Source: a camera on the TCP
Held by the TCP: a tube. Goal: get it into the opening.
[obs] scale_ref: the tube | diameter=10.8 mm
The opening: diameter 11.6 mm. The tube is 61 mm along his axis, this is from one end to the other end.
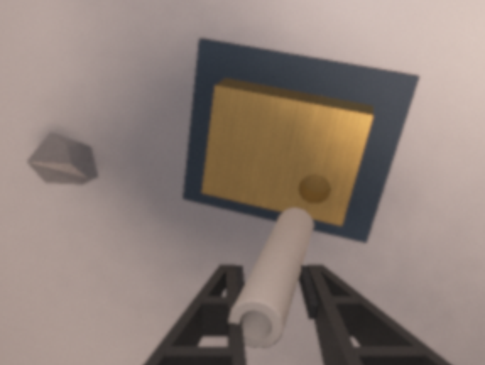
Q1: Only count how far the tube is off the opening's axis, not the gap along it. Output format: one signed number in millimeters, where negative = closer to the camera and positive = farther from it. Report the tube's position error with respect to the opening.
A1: -2

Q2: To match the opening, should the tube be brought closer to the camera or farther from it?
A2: Farther

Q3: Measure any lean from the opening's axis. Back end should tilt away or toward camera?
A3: away

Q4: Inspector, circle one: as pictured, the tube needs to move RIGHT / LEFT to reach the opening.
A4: Right

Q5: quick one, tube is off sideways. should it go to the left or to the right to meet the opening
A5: to the right
